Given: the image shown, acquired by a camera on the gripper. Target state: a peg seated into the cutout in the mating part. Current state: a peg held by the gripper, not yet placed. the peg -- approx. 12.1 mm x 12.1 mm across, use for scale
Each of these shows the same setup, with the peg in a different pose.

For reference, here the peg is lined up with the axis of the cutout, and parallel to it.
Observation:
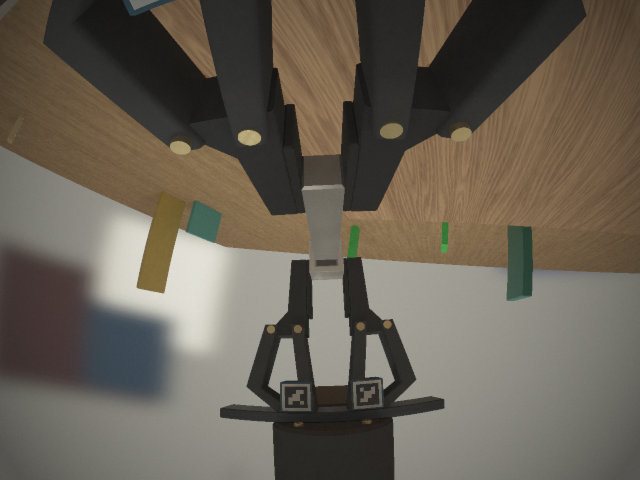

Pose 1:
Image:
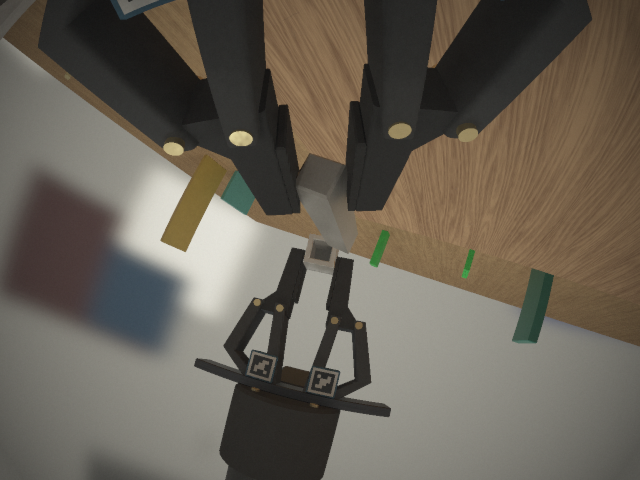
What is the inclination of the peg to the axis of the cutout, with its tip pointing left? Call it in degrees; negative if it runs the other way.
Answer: -7

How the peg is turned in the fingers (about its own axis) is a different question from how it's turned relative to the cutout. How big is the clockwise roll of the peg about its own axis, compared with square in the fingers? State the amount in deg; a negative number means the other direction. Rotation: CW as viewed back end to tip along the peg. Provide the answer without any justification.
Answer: 29
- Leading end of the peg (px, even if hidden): [343, 239]
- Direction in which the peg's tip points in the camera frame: [0.18, 0.25, 0.95]

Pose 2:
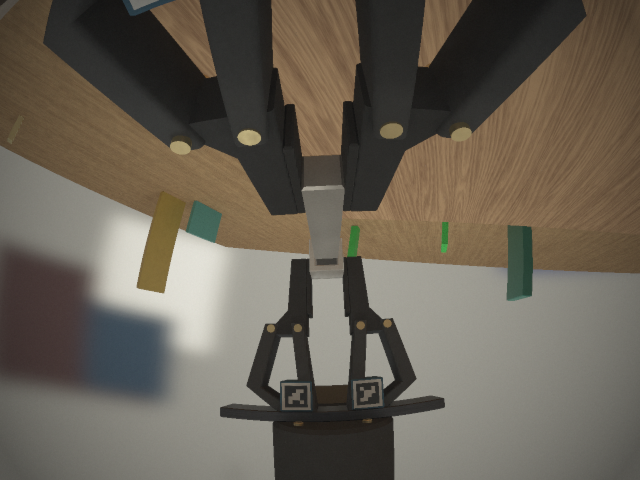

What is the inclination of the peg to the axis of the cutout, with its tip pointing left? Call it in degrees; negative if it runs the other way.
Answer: 0

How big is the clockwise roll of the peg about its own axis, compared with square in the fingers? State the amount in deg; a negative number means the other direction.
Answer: 0
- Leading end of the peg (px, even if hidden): [326, 248]
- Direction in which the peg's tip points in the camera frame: [0.03, 0.33, 0.94]
